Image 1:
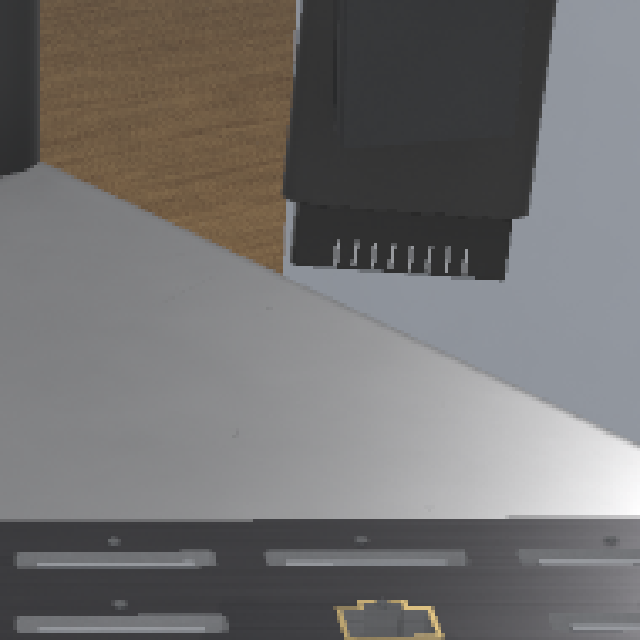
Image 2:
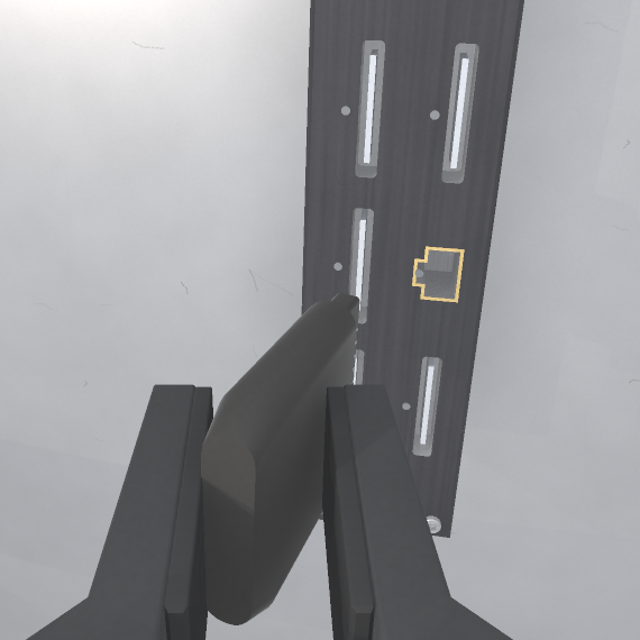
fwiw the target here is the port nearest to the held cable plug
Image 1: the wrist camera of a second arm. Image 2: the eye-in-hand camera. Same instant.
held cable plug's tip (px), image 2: (343,370)
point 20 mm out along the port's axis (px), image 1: (375,437)
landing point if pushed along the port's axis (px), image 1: (373,558)
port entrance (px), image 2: (359,267)
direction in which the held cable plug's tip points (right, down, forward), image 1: [-0.07, 0.98, 0.21]
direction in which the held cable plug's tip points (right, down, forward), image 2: [0.40, -0.28, 0.87]
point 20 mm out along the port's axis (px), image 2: (353,307)
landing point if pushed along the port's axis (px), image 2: (360,263)
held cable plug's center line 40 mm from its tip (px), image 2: (249,502)
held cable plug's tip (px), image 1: (396,271)
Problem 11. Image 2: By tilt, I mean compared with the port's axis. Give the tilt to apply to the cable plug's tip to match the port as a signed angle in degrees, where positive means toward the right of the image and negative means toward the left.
-14°
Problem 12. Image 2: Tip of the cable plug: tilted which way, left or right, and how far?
14° to the right
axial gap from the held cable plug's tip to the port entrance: 45.8 mm
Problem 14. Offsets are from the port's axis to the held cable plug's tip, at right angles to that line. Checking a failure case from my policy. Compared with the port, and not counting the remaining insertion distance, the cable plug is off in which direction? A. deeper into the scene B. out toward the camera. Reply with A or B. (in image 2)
B
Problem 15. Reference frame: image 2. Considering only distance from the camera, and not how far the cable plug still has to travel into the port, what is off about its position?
It is too close to the camera
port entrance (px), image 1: (366,558)
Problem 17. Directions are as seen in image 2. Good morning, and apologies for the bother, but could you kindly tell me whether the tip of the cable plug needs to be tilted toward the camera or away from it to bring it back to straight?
Toward
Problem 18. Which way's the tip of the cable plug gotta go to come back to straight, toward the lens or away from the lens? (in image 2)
Toward
